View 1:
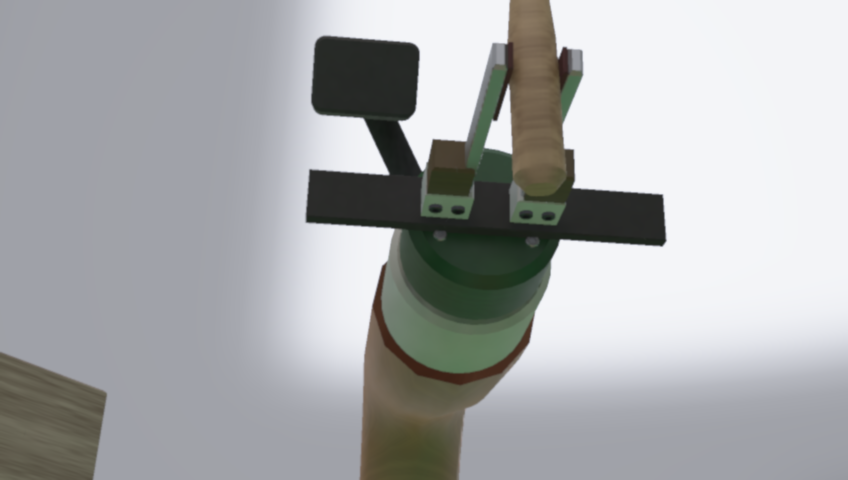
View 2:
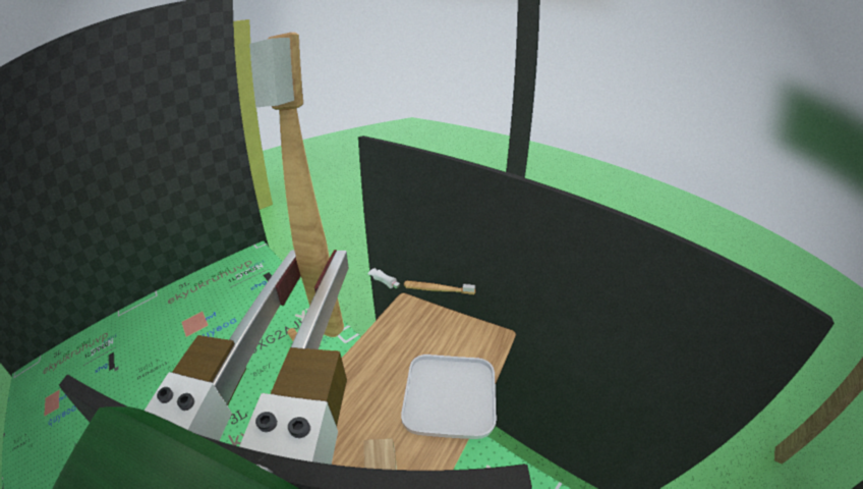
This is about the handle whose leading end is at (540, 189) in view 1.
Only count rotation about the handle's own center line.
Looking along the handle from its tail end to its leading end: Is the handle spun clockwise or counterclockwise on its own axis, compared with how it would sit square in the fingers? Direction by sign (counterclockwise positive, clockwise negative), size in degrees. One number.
-13
